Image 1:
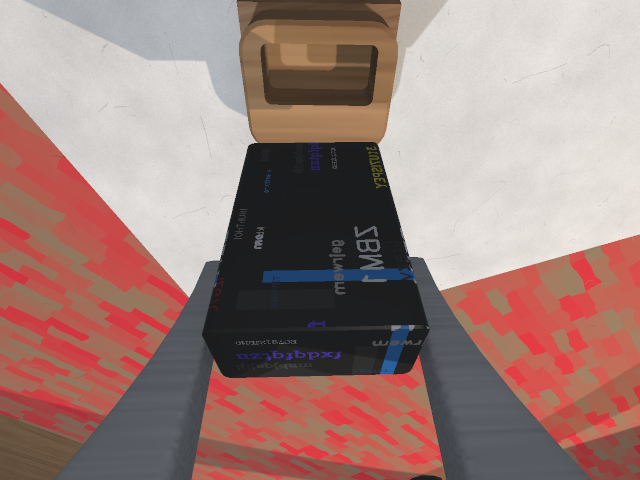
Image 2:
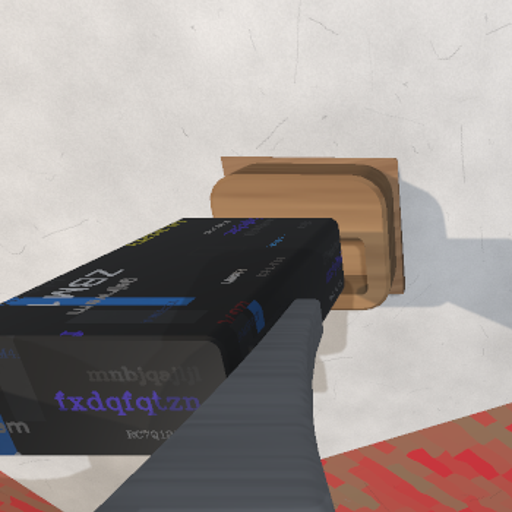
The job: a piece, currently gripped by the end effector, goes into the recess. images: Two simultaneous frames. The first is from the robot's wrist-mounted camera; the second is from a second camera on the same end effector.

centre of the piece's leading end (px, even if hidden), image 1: (313, 169)
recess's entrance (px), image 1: (319, 76)
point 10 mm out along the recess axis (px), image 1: (319, 84)
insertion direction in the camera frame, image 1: [0.00, -0.69, 0.73]
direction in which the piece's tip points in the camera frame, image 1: [-0.02, -0.72, 0.70]
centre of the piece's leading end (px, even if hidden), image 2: (264, 255)
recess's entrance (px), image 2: (304, 266)
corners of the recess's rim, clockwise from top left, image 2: (237, 236), (363, 237), (368, 295), (248, 294)
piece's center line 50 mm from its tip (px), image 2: (172, 332)
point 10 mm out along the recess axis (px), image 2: (297, 276)
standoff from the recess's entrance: 41.4 mm
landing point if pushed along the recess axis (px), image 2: (302, 216)
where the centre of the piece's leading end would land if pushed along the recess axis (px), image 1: (314, 122)
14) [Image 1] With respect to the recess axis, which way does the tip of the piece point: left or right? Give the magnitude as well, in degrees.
left, 1.4°
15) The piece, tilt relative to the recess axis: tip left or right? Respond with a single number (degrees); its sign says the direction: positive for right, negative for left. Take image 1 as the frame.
-1.4
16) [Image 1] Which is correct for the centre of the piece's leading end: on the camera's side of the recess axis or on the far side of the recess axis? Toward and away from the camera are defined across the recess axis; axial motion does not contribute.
far side
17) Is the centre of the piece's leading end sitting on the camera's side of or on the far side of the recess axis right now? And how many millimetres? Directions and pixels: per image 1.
far side, 20.6 mm
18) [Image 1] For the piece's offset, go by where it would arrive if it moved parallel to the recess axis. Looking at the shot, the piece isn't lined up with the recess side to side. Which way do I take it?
Right
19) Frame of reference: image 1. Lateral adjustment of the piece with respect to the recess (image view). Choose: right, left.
Right
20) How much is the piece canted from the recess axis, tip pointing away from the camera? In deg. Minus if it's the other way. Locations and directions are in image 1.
-2.1
